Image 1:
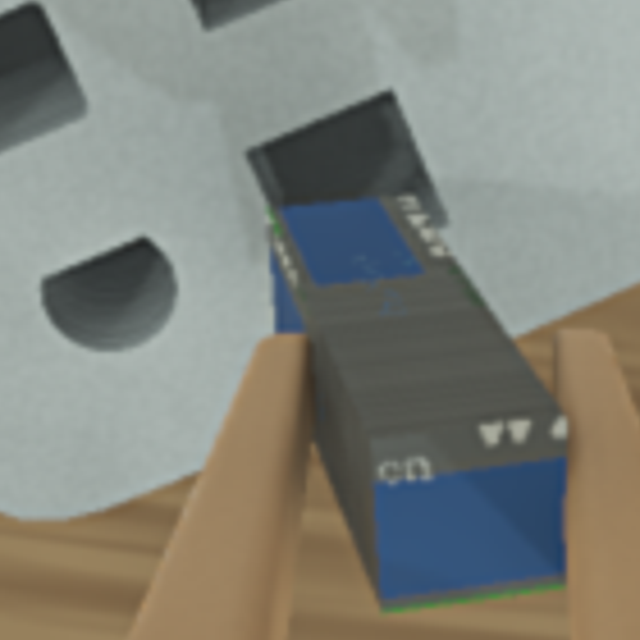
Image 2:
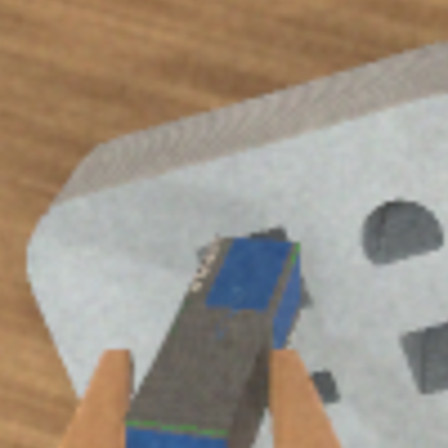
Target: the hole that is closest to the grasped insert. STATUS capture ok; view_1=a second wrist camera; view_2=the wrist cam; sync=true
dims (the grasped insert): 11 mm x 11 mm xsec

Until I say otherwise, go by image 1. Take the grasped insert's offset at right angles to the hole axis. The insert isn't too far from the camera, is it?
Yes, it is.
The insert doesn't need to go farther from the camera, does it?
No, it doesn't.
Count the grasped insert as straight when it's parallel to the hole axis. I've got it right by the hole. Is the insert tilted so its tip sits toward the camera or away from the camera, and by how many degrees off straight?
Tip away from the camera, 2.9°
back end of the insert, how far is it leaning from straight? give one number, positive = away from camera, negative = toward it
-2.9°
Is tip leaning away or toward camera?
away
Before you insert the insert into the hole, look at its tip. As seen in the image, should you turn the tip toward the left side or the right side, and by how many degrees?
The right side, 3.9 degrees
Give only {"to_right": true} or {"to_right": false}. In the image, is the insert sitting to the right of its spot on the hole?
{"to_right": false}
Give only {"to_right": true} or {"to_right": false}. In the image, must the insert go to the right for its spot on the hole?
{"to_right": true}
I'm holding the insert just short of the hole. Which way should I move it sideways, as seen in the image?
Right.
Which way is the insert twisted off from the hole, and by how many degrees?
Clockwise, 19.9°
